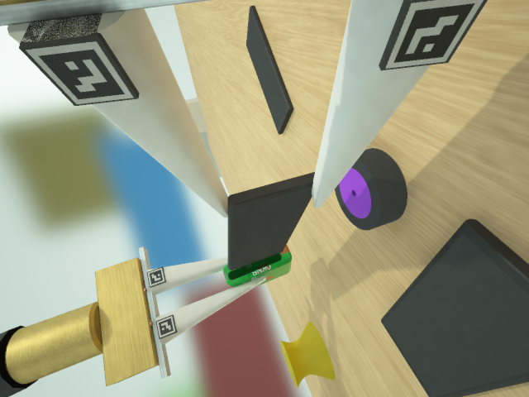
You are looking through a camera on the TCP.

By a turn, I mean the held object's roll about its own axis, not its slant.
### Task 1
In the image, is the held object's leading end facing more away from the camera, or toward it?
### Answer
away

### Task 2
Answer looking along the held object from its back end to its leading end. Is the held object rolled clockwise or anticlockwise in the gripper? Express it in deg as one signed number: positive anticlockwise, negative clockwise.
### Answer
17

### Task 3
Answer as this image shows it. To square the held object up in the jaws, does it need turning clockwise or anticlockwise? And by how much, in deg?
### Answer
17° clockwise
